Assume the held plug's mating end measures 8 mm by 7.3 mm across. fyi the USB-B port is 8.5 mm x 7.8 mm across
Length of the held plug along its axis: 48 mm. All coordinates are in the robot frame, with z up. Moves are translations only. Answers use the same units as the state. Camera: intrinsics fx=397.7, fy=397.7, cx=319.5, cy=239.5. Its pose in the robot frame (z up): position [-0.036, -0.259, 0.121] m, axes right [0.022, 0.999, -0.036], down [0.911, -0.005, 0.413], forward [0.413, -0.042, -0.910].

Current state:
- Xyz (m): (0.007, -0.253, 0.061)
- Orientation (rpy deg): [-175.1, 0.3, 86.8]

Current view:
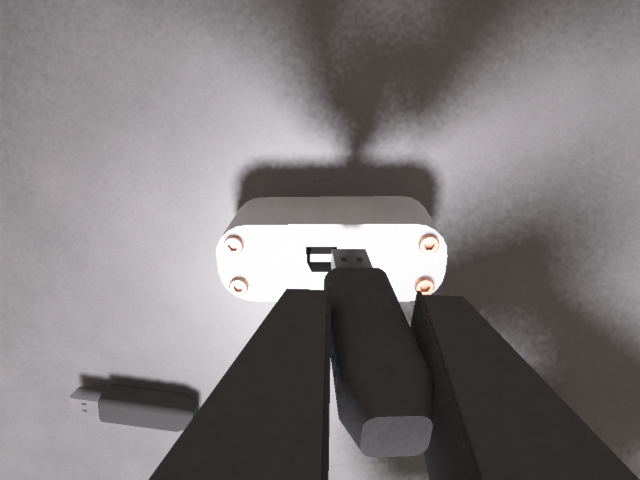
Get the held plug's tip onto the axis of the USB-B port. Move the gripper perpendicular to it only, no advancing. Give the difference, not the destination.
(0.006, -0.007, 0.000)
